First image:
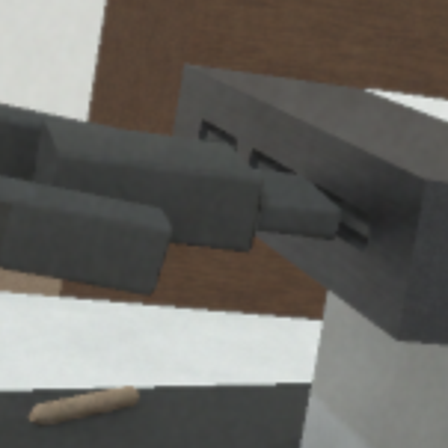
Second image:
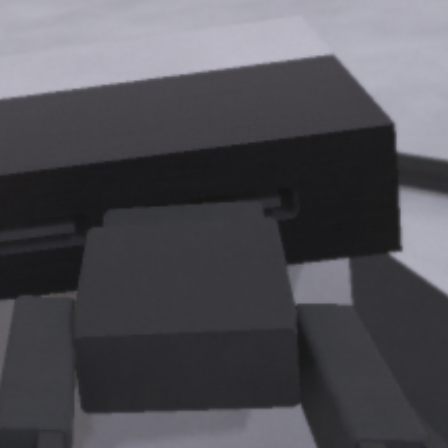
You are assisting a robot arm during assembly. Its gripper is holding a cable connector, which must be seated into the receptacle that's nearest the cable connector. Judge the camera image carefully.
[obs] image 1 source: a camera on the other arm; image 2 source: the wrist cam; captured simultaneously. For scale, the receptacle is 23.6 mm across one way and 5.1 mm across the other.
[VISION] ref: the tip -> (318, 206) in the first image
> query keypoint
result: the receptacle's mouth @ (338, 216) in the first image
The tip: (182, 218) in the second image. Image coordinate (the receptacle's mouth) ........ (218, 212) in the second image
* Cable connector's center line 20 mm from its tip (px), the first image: (179, 188)
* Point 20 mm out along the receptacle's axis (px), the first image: (199, 201)
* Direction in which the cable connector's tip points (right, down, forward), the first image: [0.96, 0.14, 0.24]
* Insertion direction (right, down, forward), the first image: [0.94, 0.12, 0.32]
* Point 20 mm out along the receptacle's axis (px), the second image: (238, 278)
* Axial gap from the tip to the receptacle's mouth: 1.1 mm
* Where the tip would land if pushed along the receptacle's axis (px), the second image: (182, 215)
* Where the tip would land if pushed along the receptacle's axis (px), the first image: (325, 207)
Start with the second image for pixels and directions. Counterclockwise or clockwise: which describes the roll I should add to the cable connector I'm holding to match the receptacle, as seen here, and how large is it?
Counterclockwise, 2°.
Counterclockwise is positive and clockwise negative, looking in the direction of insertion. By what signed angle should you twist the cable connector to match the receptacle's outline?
+2°
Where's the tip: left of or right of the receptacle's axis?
Left
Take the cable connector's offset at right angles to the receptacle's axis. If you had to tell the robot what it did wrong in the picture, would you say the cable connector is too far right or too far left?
I'd say it's too far left.
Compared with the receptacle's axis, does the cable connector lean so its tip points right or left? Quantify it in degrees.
5° right
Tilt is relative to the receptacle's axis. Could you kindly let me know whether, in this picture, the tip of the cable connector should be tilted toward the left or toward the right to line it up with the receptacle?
The tip should be tilted toward the left.
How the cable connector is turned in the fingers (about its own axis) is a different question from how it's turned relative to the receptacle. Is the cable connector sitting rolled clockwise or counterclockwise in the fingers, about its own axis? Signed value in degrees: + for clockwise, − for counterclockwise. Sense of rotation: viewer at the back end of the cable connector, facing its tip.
-7
